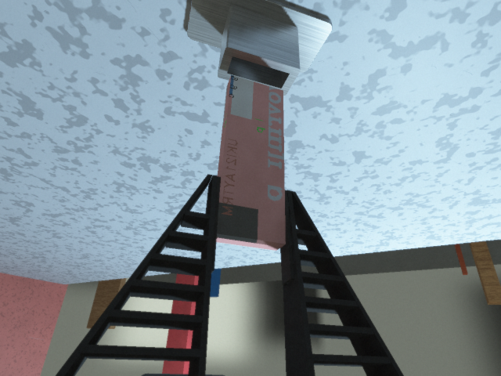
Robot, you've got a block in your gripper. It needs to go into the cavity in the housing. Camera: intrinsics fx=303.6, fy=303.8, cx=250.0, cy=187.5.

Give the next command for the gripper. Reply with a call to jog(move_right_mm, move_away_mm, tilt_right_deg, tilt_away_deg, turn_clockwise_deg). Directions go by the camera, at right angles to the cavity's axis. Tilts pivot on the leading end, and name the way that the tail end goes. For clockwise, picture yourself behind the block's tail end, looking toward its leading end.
jog(1.1, -3.2, 0, 0, -1)

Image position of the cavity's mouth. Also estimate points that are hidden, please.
(258, 73)

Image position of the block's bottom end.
(255, 87)

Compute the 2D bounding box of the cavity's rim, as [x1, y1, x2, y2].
[226, 56, 289, 88]

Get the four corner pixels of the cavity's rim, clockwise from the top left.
(232, 56), (289, 73), (281, 88), (226, 73)

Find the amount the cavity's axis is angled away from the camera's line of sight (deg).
42°

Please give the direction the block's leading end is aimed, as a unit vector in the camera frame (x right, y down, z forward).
[0.04, -0.88, 0.47]

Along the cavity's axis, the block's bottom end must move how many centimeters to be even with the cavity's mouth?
0.50 cm

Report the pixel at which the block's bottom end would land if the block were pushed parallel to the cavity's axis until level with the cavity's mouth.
(255, 79)

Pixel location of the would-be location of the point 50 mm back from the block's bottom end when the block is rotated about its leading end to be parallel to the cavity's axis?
(250, 187)
